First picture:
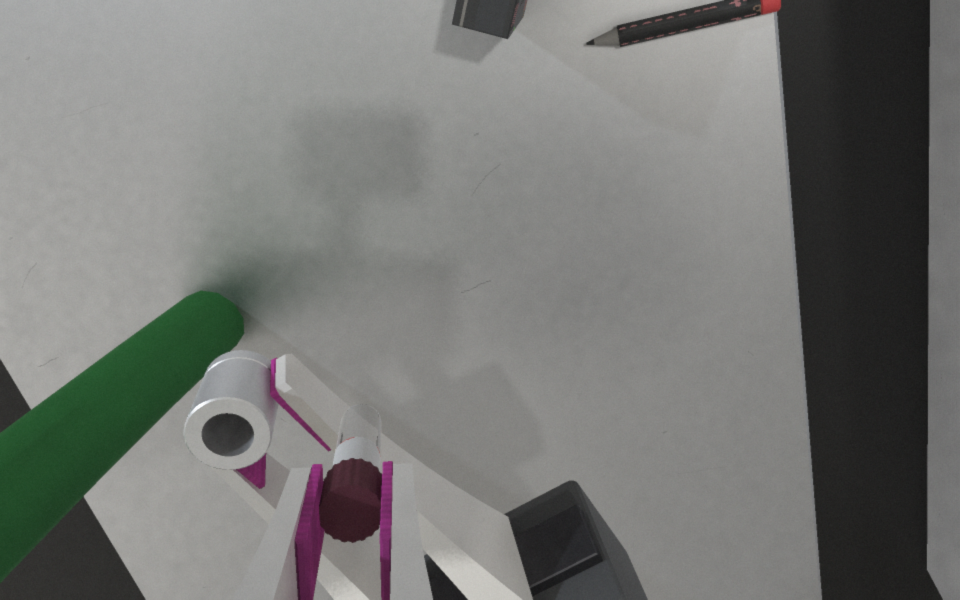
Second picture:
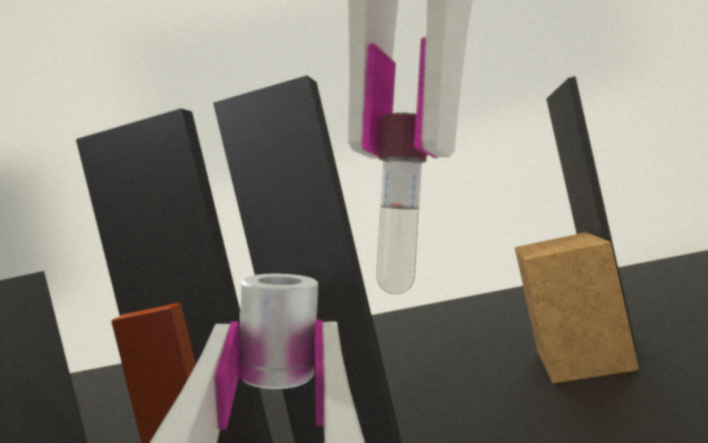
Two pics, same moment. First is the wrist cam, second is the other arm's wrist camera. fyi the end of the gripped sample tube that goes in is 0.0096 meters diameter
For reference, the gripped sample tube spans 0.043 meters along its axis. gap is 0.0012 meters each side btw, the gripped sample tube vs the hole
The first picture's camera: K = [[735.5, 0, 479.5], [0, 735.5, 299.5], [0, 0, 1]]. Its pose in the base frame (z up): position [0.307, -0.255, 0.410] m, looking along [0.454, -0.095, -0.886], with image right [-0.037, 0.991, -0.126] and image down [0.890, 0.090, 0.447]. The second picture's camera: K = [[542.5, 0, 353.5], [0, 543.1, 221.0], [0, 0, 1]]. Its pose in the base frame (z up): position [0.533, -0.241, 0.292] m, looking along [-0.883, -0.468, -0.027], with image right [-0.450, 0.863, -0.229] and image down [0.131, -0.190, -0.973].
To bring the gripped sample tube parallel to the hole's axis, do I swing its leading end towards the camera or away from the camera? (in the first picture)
Towards
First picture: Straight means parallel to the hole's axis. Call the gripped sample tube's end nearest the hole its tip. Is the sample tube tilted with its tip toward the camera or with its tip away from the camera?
It's tilted 6.6° with its tip away from the camera.
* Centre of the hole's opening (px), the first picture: x=228, y=435
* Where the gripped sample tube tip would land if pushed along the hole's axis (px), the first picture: x=362, y=415
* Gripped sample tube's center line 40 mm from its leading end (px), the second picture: x=404, y=132
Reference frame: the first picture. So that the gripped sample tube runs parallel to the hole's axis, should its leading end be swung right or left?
Left
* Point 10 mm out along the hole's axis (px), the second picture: x=281, y=243
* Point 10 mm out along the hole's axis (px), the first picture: x=220, y=459
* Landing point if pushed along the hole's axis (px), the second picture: x=394, y=295
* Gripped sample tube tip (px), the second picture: x=394, y=294
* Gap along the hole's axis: 0.2 mm
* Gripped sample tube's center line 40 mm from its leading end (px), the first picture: x=352, y=504
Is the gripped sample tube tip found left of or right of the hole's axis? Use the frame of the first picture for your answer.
Right
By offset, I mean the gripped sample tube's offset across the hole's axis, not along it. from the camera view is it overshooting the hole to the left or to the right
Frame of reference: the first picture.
to the right
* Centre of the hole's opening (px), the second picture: x=280, y=280
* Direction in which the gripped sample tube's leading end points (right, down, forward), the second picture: [-0.07, 1.00, -0.05]
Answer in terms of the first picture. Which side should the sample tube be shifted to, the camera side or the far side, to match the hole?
The far side, 9.1 mm.
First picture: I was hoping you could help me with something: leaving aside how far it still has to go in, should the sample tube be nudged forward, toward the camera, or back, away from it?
back
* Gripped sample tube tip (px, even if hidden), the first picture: x=362, y=416
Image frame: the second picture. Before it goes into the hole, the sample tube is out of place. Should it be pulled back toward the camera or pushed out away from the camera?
Pushed out
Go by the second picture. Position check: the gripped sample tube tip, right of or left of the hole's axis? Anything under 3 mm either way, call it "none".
Right
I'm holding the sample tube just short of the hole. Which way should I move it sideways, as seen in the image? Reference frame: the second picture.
Left.
